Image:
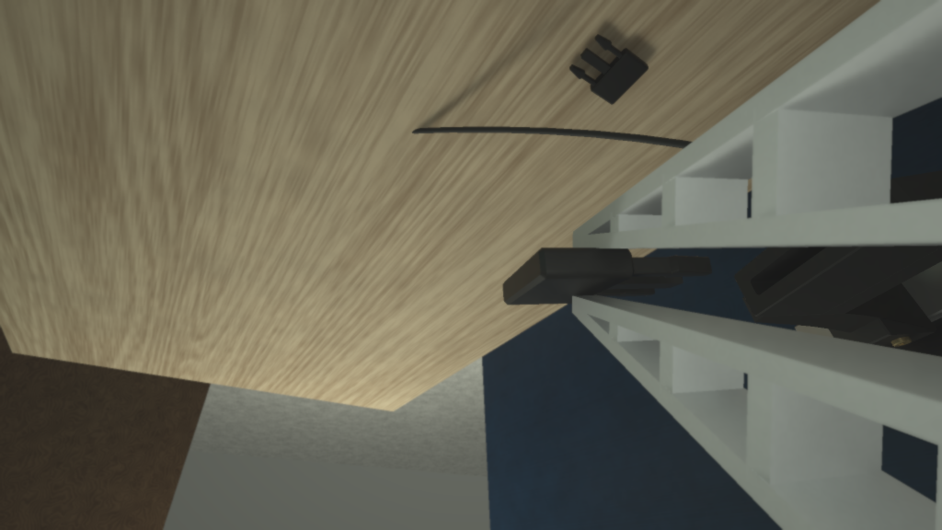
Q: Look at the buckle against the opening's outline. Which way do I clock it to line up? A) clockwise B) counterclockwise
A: B
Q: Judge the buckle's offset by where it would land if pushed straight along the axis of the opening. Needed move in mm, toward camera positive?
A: 9.5 mm
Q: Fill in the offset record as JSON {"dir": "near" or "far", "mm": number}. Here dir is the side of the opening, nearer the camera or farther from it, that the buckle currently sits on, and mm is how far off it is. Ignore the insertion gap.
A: {"dir": "far", "mm": 9.5}
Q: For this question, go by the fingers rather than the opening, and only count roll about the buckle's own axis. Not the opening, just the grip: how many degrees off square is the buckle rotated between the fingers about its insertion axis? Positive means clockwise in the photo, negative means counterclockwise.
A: -17.6°
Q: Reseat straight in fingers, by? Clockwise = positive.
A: +17.6°
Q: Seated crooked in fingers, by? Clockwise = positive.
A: -17.6°
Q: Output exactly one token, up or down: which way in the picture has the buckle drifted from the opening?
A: down
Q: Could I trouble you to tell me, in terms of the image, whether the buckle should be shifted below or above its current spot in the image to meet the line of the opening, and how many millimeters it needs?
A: Above, 5.0 mm
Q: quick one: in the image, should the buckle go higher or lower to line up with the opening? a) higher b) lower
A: a
